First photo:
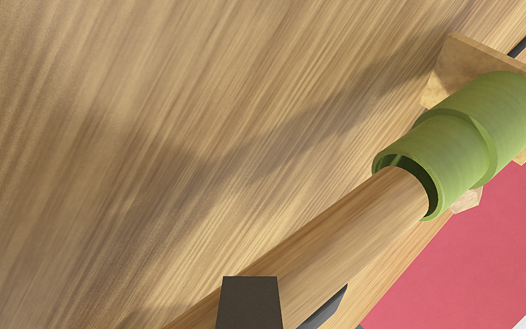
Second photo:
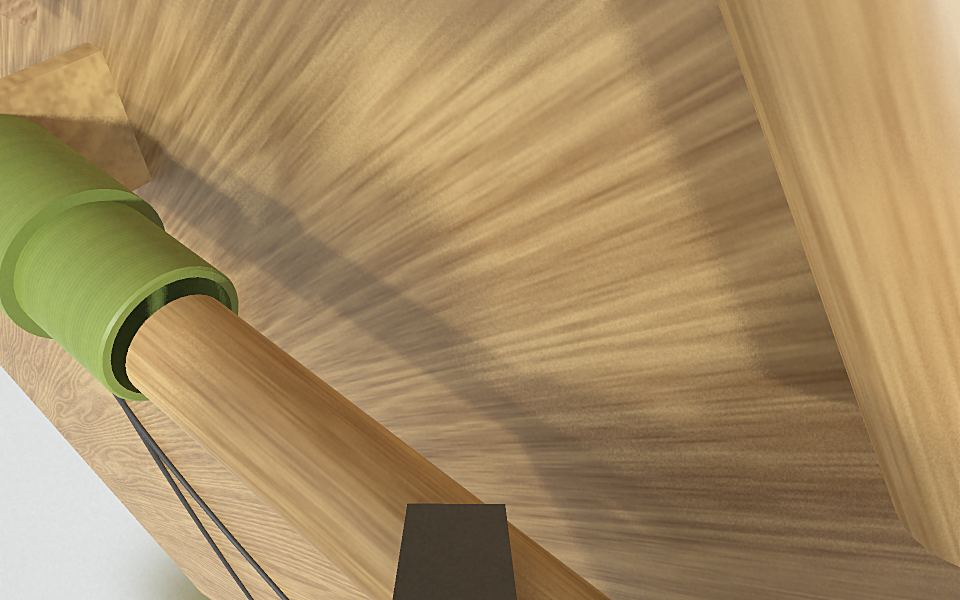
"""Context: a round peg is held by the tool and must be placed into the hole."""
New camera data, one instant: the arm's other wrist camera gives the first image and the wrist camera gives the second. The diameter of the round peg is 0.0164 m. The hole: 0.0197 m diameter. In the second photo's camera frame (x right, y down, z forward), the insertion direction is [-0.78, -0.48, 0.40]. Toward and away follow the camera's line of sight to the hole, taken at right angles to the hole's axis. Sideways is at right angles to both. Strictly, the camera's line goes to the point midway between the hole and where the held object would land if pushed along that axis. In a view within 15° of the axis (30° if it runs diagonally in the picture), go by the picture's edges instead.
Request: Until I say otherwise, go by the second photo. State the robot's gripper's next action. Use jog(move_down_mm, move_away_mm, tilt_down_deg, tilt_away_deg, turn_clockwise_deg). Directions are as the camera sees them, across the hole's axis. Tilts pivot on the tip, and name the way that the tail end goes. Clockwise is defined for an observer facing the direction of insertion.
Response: jog(-0.5, 0.7, 0, 0, 0)
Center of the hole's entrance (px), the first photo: [404, 186]
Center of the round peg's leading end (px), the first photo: [405, 189]
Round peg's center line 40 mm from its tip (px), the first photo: [297, 275]
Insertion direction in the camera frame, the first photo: [0.77, -0.46, 0.44]
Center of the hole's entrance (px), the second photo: [175, 336]
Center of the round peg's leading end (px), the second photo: [171, 337]
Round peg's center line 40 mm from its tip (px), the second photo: [368, 500]
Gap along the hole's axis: 0.2 mm
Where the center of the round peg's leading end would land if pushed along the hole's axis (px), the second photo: [170, 336]
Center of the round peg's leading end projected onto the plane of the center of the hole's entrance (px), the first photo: [405, 189]
